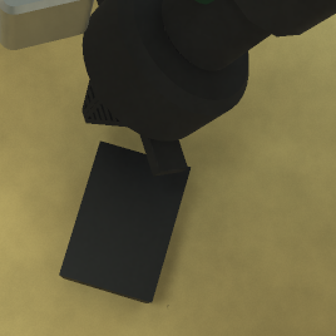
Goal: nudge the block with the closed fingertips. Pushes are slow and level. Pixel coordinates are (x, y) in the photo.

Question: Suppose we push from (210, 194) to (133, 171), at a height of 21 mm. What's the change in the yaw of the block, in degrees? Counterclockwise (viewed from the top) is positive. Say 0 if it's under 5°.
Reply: 33
